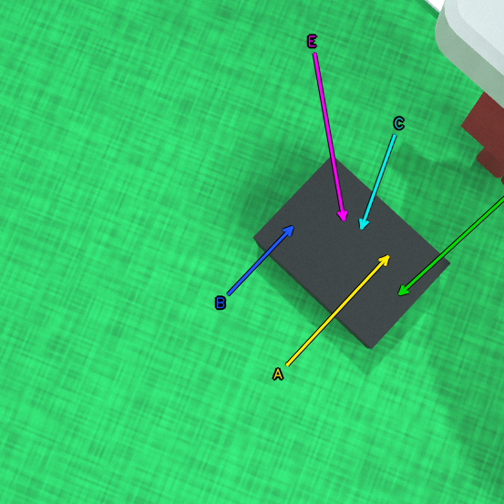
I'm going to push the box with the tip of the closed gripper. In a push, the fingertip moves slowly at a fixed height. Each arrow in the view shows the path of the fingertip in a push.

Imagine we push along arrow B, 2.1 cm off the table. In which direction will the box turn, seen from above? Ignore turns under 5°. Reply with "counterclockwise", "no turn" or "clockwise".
clockwise
